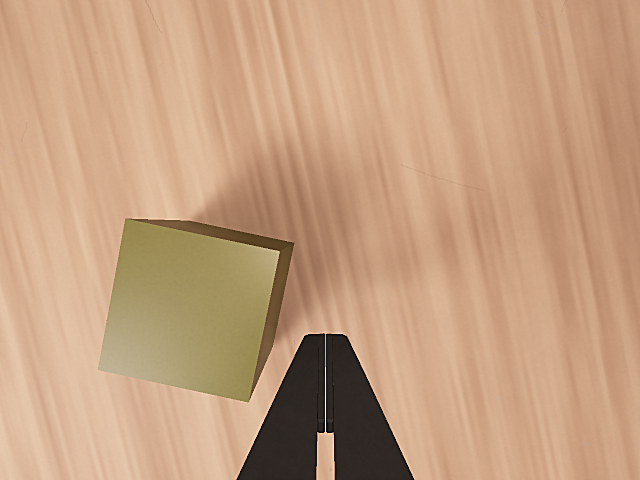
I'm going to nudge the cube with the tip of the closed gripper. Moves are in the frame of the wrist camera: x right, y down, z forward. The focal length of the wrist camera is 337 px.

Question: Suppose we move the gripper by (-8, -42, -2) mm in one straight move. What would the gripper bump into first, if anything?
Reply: The cube
